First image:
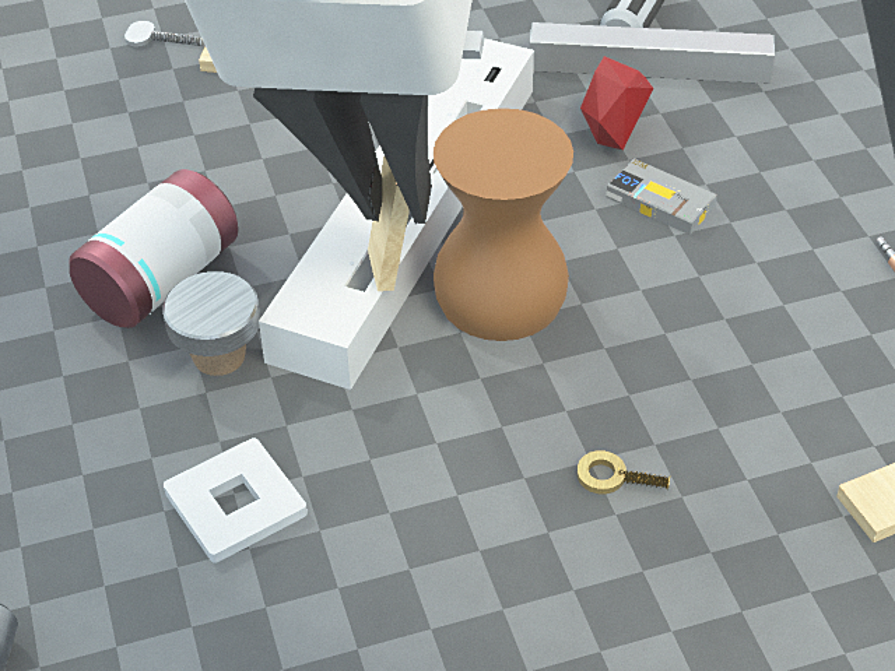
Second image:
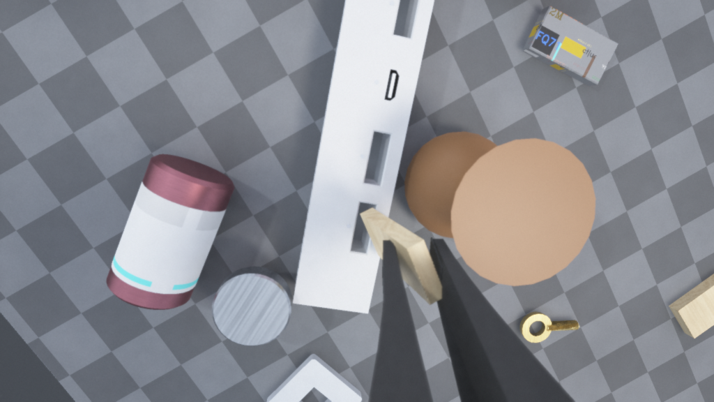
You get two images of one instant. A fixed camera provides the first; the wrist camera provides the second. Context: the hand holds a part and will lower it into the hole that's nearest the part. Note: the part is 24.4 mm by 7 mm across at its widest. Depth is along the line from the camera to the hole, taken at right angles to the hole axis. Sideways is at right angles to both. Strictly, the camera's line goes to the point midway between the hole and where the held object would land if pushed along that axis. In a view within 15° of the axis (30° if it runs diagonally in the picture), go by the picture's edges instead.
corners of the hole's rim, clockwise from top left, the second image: [360, 202], [376, 205], [366, 254], [350, 251]
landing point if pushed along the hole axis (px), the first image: [380, 272]
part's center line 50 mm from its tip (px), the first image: [396, 183]
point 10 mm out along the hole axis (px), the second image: [365, 233]
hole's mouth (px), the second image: [363, 228]
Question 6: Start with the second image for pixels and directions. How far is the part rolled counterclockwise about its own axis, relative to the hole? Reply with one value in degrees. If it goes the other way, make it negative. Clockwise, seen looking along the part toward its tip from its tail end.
34.3
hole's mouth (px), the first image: [368, 268]
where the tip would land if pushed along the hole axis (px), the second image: [374, 231]
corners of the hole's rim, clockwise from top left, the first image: [371, 245], [389, 251], [364, 290], [345, 285]
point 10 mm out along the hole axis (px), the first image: [367, 250]
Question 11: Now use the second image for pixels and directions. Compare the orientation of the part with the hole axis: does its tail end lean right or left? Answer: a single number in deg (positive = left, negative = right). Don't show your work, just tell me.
-9.0
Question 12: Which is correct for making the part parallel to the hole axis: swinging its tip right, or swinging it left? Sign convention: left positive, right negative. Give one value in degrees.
-9.0
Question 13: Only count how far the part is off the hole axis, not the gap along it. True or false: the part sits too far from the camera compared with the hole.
True
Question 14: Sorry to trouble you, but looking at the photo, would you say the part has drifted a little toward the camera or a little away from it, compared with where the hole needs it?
away
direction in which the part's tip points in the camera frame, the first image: [-0.16, 0.66, 0.74]
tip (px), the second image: [375, 231]
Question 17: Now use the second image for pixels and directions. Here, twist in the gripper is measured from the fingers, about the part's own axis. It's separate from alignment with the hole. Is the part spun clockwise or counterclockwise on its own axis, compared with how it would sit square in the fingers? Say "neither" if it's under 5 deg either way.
counterclockwise
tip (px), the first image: [380, 270]
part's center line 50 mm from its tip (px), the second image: [415, 264]
